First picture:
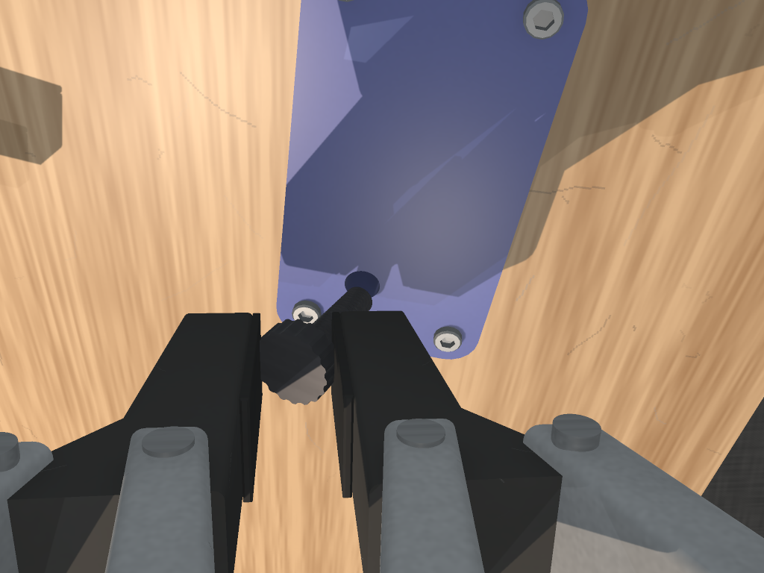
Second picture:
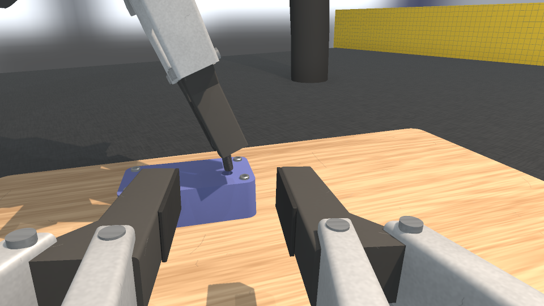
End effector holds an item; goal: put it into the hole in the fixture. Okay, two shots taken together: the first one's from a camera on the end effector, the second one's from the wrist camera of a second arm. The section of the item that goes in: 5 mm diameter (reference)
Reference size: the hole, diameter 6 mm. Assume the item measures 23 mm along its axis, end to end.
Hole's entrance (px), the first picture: [362, 285]
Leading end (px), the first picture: [359, 299]
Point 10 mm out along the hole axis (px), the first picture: [354, 324]
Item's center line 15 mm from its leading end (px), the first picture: [316, 342]
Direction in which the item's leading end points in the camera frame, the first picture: [0.41, -0.42, 0.81]
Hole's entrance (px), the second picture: [227, 173]
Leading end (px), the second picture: [228, 168]
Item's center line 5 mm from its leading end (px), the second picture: [227, 161]
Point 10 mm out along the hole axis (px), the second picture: [226, 155]
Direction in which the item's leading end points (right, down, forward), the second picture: [0.06, 0.73, 0.69]
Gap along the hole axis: 2.6 mm
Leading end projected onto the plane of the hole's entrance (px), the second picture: [229, 172]
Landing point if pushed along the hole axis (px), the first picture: [361, 289]

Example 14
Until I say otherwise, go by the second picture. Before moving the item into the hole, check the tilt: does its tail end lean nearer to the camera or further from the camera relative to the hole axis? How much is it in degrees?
21.0° nearer

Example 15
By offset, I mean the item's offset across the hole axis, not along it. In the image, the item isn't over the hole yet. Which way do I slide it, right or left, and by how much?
Left, 1.0 mm

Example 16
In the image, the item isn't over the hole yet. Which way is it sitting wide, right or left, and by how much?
Right, 1.0 mm

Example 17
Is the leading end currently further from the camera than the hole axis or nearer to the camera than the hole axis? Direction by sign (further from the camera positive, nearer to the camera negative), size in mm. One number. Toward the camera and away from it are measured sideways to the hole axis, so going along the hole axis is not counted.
0.1

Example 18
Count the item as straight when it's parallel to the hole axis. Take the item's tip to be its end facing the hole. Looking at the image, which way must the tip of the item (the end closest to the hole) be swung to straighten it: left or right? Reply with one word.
left
